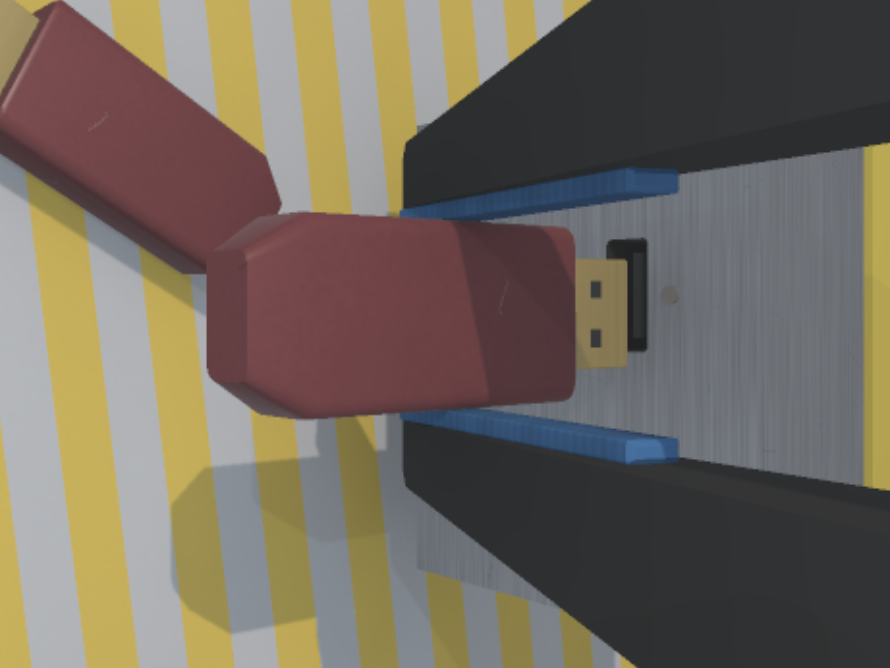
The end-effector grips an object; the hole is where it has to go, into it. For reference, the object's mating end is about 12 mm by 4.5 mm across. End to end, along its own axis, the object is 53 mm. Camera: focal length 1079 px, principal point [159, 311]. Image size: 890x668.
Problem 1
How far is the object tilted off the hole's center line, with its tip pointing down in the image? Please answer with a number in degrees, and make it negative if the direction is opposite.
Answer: 0

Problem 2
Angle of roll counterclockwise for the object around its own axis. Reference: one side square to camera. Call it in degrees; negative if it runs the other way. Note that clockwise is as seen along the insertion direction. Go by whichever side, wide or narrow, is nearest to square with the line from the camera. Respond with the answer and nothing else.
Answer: 0

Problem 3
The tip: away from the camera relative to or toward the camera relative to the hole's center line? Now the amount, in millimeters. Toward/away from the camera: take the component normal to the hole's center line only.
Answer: 0.9 mm away

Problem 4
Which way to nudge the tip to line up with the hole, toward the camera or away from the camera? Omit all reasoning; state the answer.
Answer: Toward
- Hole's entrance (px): [626, 295]
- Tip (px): [610, 313]
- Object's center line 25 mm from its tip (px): [453, 314]
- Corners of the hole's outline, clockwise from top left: [606, 240], [647, 237], [647, 352], [606, 351]
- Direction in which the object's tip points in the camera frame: [0.85, 0.00, 0.52]
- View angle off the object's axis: 36 deg
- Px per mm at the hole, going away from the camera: 7.9
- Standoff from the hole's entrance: 1.6 mm
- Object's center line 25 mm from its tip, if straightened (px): [452, 314]
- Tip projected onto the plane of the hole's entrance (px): [619, 313]
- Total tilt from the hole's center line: 0 deg
